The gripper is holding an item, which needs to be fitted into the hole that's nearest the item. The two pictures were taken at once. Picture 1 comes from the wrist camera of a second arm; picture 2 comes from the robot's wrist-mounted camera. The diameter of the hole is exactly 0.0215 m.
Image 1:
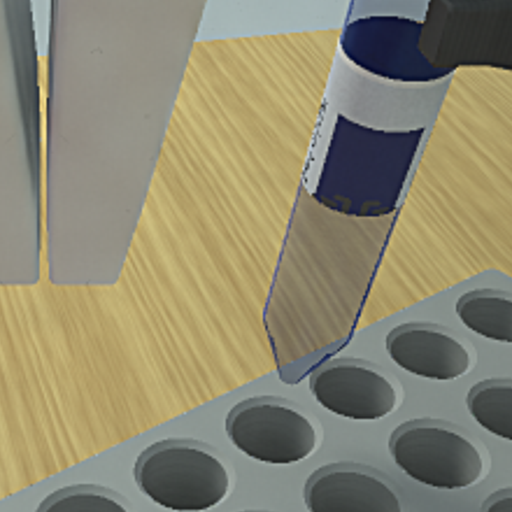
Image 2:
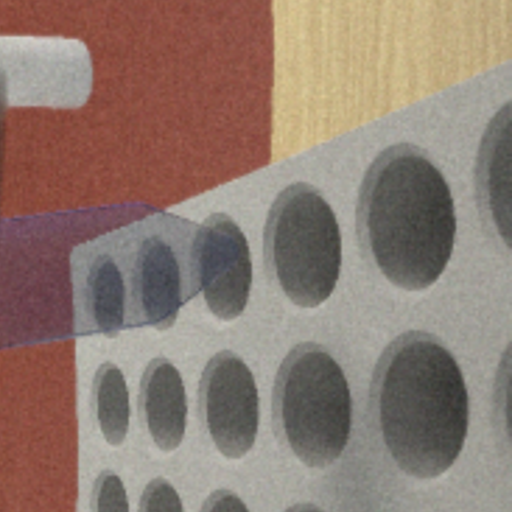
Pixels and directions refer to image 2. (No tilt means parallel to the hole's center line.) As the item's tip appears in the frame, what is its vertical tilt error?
Tip tilted up
